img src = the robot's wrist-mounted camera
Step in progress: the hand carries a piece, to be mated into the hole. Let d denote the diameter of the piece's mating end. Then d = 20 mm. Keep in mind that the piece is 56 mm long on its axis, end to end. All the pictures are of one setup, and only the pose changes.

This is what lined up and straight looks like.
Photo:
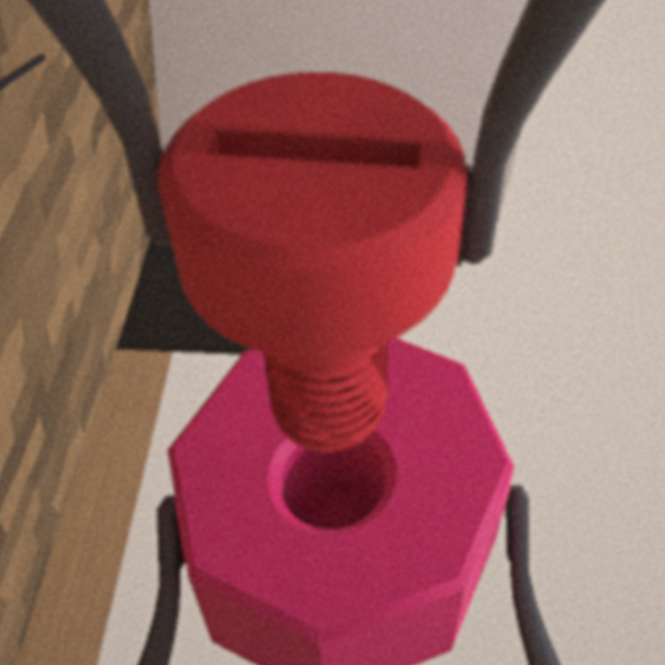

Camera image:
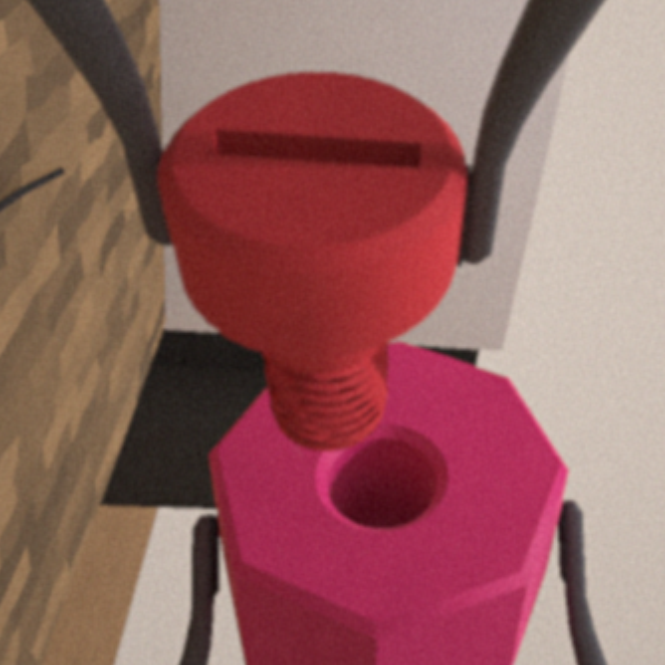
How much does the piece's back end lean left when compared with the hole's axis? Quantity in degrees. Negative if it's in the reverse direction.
+1

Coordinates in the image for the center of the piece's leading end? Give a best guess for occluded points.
(329, 403)

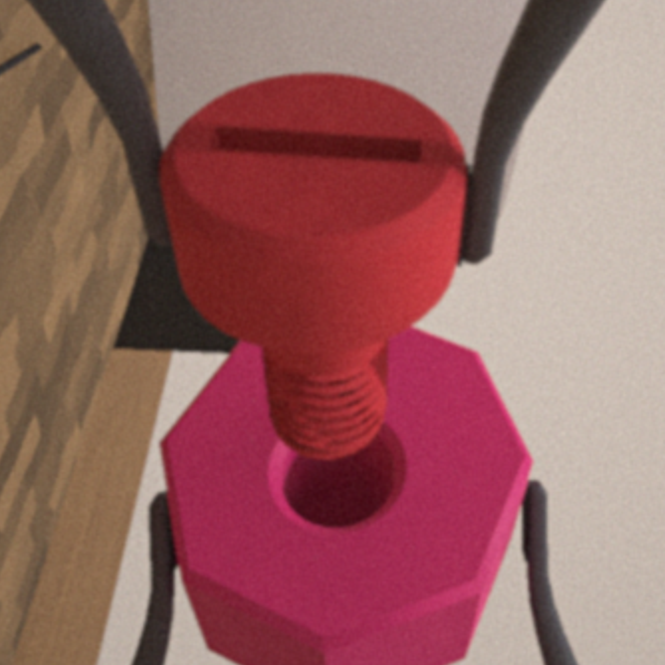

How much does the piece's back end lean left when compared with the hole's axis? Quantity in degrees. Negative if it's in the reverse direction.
0

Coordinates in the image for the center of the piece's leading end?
(328, 411)

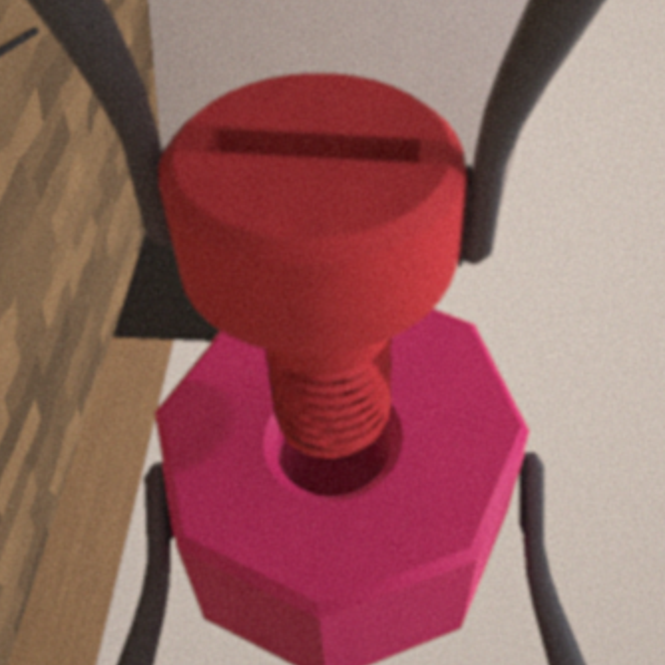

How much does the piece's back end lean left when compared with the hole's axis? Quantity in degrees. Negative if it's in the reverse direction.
+1

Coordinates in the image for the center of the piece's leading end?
(333, 409)

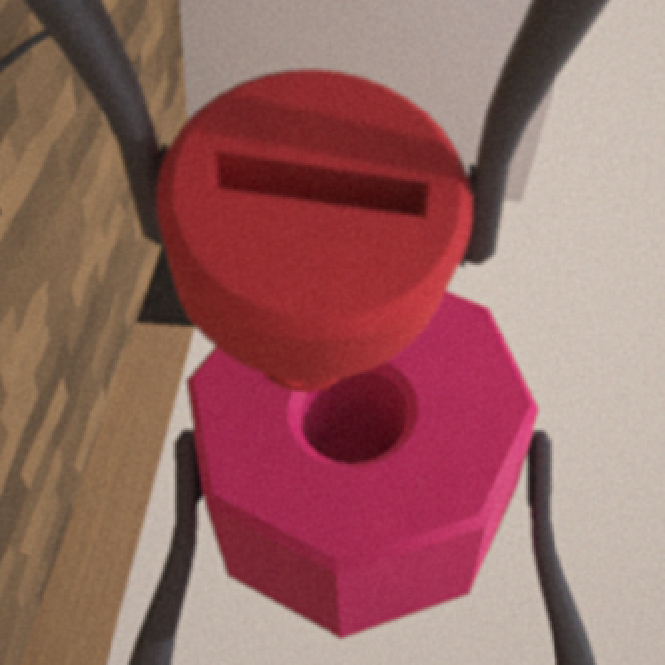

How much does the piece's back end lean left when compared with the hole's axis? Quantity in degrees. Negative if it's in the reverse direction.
-5

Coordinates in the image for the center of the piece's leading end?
(304, 340)

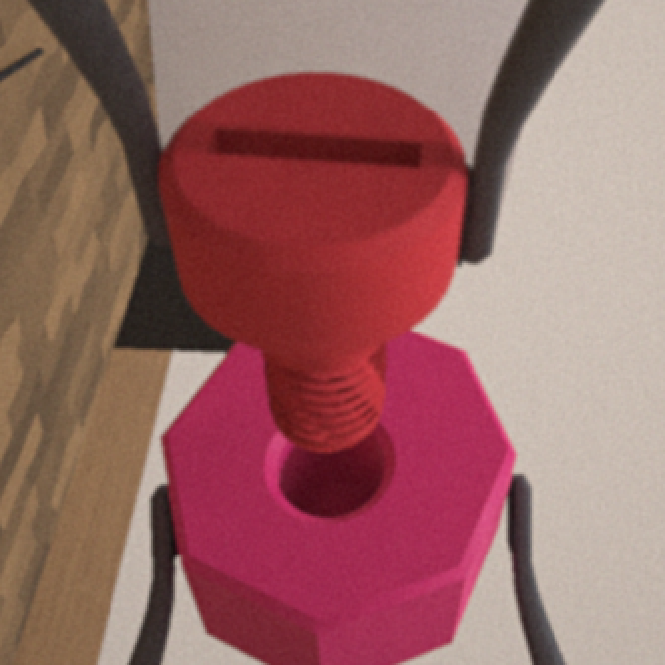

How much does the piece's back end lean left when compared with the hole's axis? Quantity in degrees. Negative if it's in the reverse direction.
0

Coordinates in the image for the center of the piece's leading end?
(327, 403)
